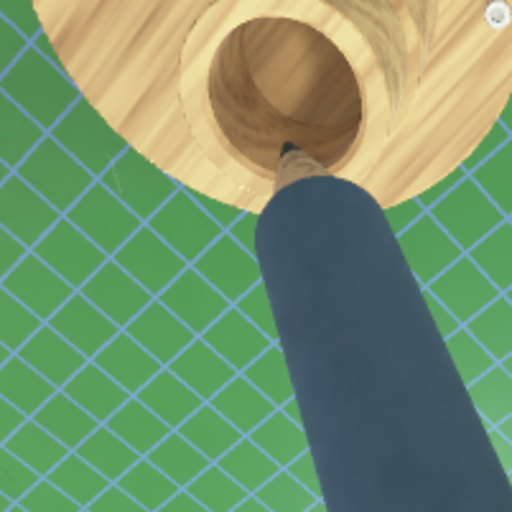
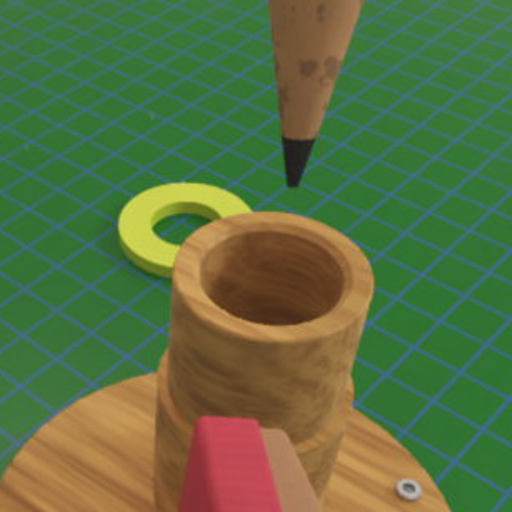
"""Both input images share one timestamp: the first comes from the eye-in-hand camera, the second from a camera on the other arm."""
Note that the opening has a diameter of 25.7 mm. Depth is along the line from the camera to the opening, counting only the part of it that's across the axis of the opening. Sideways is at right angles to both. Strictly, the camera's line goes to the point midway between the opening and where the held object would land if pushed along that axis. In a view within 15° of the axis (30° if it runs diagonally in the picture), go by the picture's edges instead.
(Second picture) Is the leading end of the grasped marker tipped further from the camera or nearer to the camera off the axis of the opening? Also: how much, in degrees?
19° nearer
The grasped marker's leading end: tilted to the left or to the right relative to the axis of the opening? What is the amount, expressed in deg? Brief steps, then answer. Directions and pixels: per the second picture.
Leading end at [292, 186]
20 mm back along its center line: [307, 60]
If it were straight, that would be at [311, 75]
The difference has a component of 6.0 px to the left
At about 6.67 px/mm, that's 6.0 / 6.67 = 0.9 mm
Its back end leans asin(0.9 / 20) = 3° that way, so its leading end points to the right
=> 3° right
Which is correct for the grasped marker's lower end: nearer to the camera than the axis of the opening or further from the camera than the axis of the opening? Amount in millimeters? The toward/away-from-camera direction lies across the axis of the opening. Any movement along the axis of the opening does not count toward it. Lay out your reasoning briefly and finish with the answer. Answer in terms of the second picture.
The second picture: leading end at [292, 186], opening at [272, 271]
The first picture: leading end at [288, 146], opening at [283, 101]
Let g be the gap along the axis, d the offset away from the second picture's camera, and s the offset to the right in the second picture
s ≈ 1.1 mm
In the second picture it looks 14.3 mm out along the axis: 0.76 g + 0.65 d = 14.3
In the first picture it looks 4.1 mm across the axis (right is positive): 0.95 d + 0.32 s = 4.1
Solving: g = 15.4 mm, d = 3.9 mm
=> 3.9 mm further
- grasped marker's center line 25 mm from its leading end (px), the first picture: [313, 214]
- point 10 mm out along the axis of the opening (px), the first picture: [271, 120]
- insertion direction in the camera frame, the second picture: [0.05, 0.66, 0.75]
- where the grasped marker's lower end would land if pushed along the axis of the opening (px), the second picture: [280, 257]
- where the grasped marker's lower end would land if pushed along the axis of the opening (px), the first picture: [306, 116]
